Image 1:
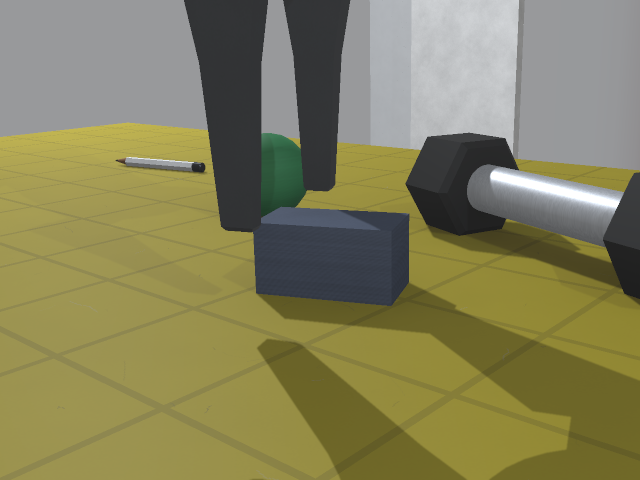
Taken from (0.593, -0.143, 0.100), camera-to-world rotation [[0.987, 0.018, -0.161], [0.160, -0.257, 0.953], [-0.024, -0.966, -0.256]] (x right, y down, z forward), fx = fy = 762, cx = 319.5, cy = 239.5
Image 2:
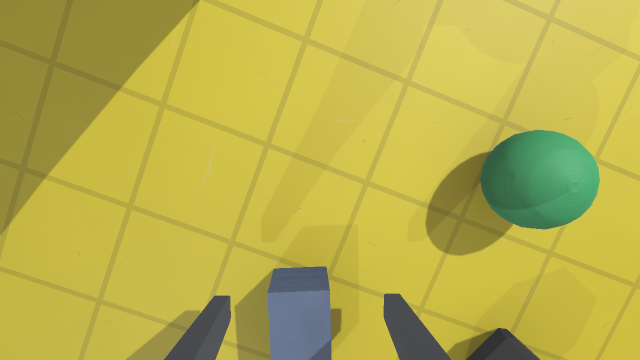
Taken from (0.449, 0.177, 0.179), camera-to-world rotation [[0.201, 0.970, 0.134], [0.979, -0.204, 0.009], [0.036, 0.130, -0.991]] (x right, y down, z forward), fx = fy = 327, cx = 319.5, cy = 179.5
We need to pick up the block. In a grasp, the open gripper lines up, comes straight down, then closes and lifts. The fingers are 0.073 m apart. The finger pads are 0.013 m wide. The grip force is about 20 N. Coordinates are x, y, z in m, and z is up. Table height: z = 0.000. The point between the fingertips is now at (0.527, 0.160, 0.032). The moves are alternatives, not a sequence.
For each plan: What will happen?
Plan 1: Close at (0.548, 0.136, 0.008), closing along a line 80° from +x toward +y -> It's held firmly, and lifts cleanly.
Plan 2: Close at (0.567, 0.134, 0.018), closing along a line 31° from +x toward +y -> It slips out as the fingers close.
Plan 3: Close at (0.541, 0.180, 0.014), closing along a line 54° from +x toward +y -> A finger hits the block on the way in.
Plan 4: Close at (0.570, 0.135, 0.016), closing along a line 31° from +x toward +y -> It slips out as the fingers close.
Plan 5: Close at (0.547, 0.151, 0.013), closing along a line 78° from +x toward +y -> It's held firmly, and lifts cleanly.
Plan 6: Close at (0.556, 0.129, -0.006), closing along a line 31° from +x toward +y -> A finger hits the table on the way in.
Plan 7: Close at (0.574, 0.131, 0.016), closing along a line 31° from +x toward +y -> It slips out as the fingers close.
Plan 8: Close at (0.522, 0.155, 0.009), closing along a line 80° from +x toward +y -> It's held firmly, and lifts cleanly.
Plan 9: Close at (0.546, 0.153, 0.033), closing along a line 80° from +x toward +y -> The fingers miss it, and close on air.
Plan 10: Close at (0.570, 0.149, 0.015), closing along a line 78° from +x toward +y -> It's held firmly, and lifts cleanly.
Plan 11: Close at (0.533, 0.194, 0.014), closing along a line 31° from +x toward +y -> The fingers miss it, and close on air.
